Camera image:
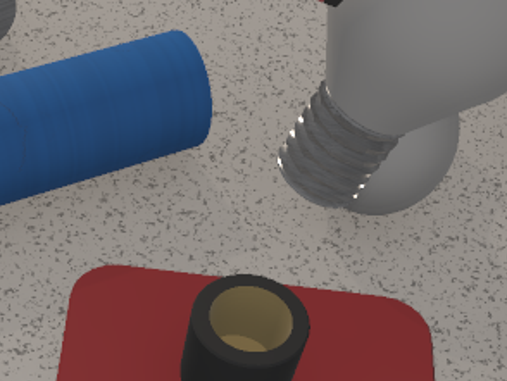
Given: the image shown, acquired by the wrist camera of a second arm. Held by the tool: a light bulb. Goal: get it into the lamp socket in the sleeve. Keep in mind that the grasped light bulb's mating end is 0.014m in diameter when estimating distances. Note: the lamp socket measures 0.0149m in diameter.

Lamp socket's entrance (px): (251, 318)
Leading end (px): (314, 176)
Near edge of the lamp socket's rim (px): (241, 349)
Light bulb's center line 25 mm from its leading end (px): (418, 29)
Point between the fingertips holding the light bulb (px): (450, 39)
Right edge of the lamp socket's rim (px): (291, 329)
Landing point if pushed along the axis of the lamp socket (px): (273, 307)
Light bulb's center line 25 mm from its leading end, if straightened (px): (364, 23)
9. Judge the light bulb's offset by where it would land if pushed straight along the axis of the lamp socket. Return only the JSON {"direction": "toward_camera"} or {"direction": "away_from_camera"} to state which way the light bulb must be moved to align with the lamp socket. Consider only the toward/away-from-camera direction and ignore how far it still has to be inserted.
{"direction": "toward_camera"}
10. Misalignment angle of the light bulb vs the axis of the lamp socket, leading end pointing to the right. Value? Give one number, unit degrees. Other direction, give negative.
-16
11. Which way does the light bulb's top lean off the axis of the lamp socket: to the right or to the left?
Right
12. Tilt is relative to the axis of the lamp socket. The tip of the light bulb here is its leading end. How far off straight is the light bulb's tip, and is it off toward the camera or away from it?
9°, toward the camera
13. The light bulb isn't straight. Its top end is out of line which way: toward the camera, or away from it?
away
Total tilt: 18°
